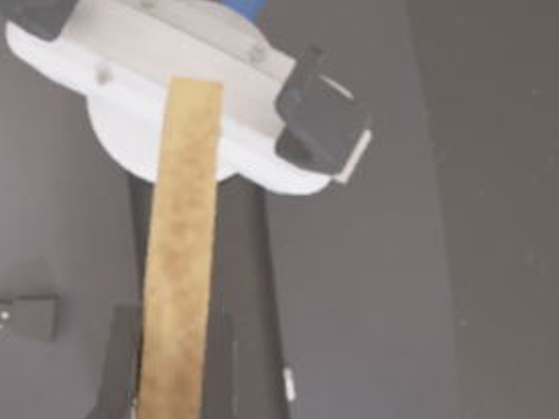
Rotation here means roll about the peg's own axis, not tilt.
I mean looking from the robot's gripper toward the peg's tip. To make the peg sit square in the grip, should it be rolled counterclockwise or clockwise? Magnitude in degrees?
Counterclockwise, 5°

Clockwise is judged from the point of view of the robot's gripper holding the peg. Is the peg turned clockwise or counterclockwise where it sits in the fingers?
Clockwise

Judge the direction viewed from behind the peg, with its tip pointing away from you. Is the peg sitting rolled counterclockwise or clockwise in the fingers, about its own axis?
Clockwise

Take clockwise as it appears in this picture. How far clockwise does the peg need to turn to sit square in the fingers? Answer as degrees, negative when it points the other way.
-5
